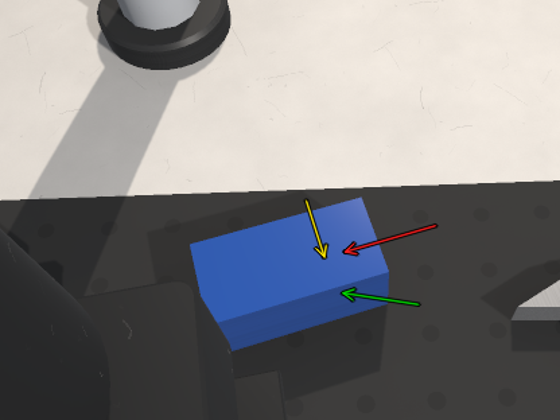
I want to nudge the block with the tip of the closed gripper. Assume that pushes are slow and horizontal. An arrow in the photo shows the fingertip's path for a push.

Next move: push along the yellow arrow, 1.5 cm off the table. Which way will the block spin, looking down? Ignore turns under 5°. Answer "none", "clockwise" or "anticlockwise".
clockwise
